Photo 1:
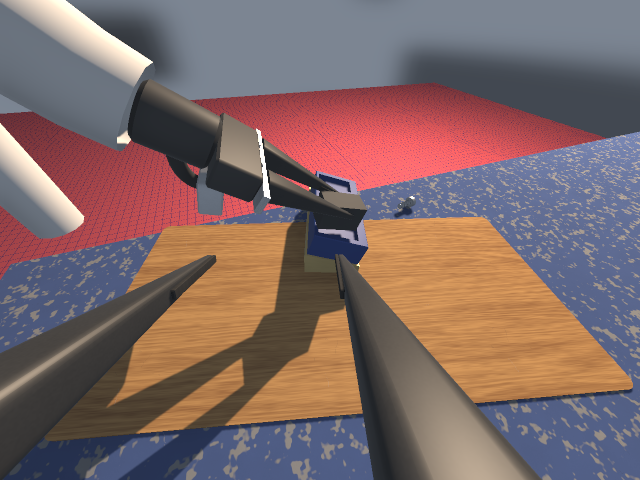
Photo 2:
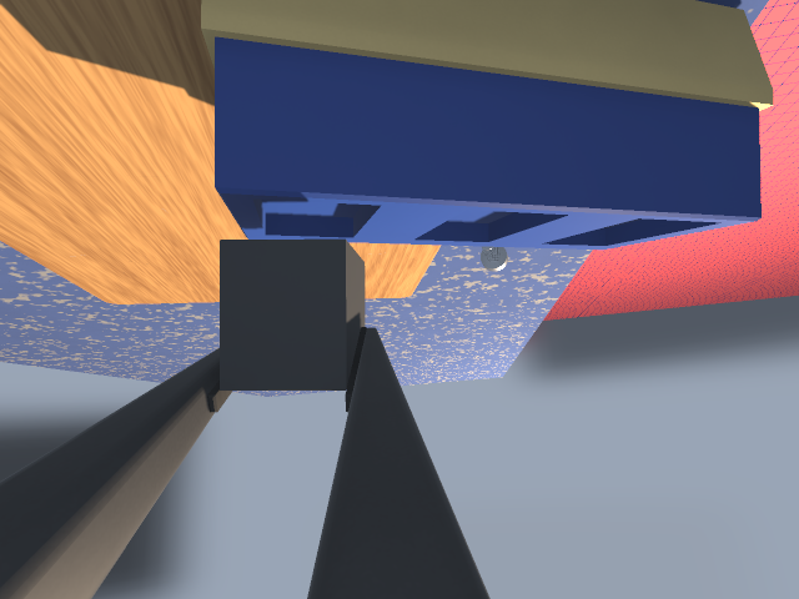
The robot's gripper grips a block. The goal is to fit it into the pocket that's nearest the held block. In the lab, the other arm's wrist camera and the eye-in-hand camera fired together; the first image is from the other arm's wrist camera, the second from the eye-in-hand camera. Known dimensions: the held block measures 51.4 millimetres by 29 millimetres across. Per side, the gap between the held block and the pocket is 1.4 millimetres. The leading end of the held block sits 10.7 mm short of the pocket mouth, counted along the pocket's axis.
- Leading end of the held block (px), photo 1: (334, 221)
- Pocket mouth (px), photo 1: (338, 228)
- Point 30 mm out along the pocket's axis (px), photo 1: (346, 210)
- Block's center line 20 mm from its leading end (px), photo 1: (339, 209)
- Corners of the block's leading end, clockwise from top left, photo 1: (312, 212), (348, 215), (355, 230), (317, 228)
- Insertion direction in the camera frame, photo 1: [-0.29, 0.68, 0.68]
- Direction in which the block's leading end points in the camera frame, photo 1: [-0.29, 0.68, 0.68]
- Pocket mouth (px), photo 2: (313, 222)
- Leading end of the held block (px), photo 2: (306, 253)
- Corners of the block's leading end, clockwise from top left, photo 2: (219, 239), (345, 238), (364, 262), (281, 262)
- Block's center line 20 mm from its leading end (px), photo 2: (307, 322)
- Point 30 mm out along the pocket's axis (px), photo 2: (314, 319)
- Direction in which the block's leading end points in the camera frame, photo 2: [-0.01, -1.00, 0.02]
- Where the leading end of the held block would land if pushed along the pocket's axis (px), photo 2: (306, 216)
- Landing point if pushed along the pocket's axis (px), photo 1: (331, 227)

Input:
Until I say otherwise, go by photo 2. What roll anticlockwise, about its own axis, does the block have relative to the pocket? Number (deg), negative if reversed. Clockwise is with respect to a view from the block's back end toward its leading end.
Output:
14

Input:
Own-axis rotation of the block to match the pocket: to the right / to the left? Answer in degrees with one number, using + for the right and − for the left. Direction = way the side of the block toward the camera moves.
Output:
14

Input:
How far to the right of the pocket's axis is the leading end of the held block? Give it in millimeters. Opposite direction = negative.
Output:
-2.1

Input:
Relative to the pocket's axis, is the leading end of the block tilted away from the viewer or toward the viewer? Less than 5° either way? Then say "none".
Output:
none

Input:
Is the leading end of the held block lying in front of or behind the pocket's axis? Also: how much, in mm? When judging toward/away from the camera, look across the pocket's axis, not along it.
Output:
In front, 9.7 mm

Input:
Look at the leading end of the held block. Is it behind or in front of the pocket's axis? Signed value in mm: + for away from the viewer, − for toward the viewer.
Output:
-9.7

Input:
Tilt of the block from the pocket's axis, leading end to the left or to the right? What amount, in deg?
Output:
0°
